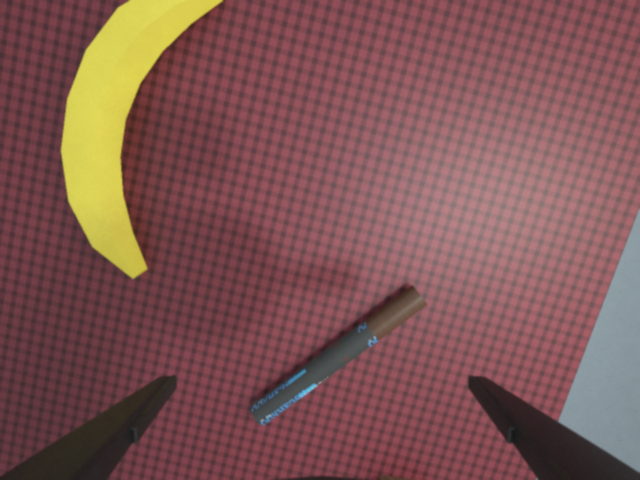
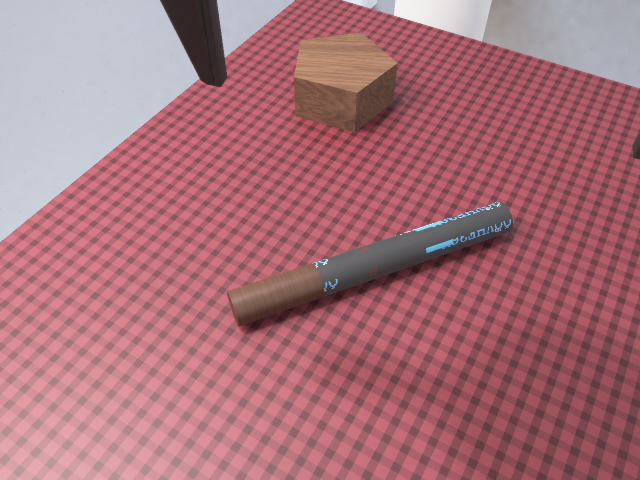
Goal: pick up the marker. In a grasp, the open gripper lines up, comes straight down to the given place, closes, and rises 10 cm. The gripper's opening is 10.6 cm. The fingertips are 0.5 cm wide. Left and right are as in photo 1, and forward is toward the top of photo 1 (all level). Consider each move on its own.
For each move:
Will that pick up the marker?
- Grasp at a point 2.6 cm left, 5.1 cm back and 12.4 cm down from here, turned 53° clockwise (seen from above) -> Yes.
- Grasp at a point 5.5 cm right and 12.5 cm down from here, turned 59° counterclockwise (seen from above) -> No.
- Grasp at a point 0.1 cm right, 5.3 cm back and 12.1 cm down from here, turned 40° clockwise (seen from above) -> Yes.
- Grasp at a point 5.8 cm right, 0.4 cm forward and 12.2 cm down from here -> No.
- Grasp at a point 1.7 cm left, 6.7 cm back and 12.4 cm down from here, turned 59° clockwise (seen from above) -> Yes.
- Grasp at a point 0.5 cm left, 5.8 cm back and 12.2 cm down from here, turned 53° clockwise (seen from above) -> Yes.
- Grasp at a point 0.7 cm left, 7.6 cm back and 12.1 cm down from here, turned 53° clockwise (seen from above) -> Yes.
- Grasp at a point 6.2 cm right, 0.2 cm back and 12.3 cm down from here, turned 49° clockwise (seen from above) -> Yes.
